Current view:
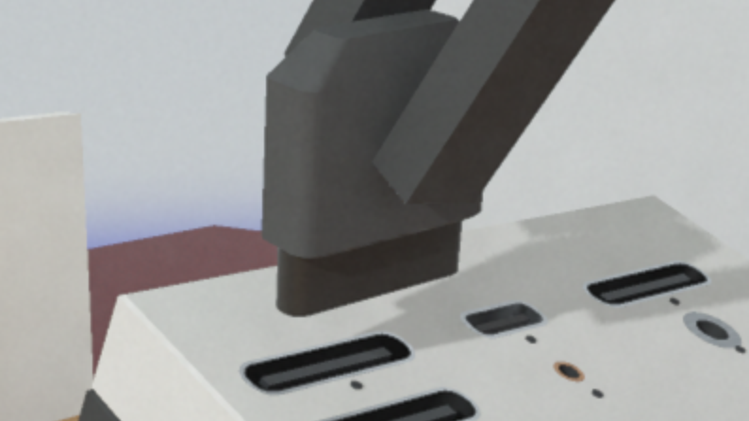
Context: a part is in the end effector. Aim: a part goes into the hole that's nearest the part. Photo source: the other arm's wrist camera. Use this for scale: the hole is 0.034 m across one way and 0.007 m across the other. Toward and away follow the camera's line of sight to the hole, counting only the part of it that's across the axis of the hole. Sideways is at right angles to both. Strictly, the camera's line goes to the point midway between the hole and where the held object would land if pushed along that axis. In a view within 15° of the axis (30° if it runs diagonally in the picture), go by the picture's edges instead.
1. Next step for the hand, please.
Swing the part's rear end 17 degrees right and 4 degrees toward the camera, pivoting on its leading end. Turn it 5 degrees counterclockwise, as seen from its rear end. Move the part 1.3 mm left and 1.8 mm toward the camera. Then slide it straight in.

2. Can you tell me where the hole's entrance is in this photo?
[330, 361]

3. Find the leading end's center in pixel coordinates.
[369, 288]

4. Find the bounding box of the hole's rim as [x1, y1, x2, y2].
[236, 331, 418, 395]

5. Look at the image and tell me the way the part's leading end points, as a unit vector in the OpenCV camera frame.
[0.02, 0.91, 0.42]

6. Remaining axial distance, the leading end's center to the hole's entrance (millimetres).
13.9 mm

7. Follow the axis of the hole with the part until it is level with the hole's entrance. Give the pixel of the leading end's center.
[340, 359]

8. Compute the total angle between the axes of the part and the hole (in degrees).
17 degrees
